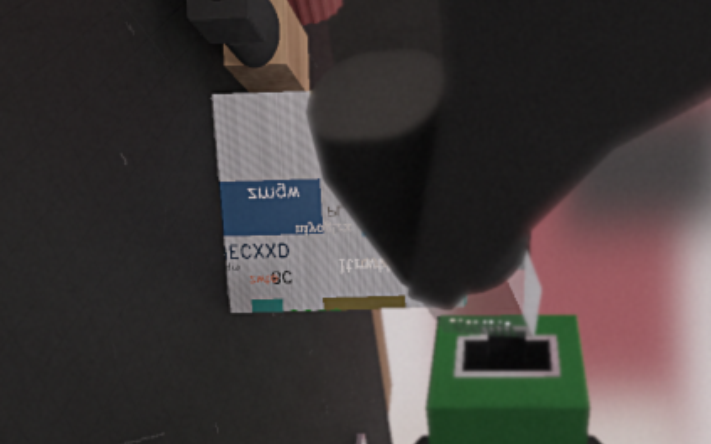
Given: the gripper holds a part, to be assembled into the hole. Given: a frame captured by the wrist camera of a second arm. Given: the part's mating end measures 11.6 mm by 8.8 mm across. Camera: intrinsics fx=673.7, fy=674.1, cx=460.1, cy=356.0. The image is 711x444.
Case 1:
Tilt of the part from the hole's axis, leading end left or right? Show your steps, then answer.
Leading end at [493, 312]
30 mm back along its center line: [408, 157]
If it were straight, that would be at [487, 60]
The difference has a component of 73.9 px left
At about 10.79 px/mm, that's 73.9 / 10.79 = 6.8 mm
Its tail end leans asin(6.8 / 30) = 13° that way, so its leading end points right
Answer: right
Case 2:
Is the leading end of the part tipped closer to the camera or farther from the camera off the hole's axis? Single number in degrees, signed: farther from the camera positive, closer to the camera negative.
28
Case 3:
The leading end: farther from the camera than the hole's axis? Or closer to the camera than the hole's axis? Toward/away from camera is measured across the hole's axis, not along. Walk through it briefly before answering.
Leading end at [493, 312], hole at [506, 355]
Gap along the axis ≈ 9.6 mm
Pushed straight in, it lands at [494, 370]
Its miss has a component of 14.8 px closer to the camera
Scale that way ≈ 4.64 px/mm
Offset = 14.8 / 4.64 = 3.2 mm
Answer: closer
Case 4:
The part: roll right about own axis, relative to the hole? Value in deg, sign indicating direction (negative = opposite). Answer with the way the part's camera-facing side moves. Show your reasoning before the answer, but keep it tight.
Across its leading end, its midline runs from [449, 310] to [538, 313]
Matched to the hole, that would run from [449, 319] to [538, 304]
So it's rolled about 13° left
Answer: -13
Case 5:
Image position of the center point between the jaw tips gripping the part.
[437, 243]
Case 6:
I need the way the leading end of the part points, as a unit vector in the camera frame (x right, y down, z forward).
[0.29, 0.39, 0.88]
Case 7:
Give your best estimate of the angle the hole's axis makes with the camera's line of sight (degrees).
51
